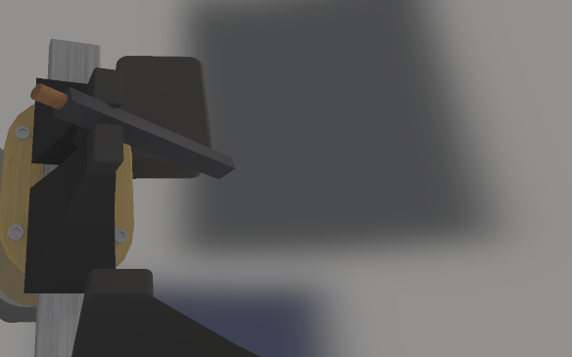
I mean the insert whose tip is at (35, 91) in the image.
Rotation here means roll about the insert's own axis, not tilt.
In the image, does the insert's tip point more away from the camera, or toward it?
Toward
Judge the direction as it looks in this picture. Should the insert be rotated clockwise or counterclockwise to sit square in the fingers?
Clockwise
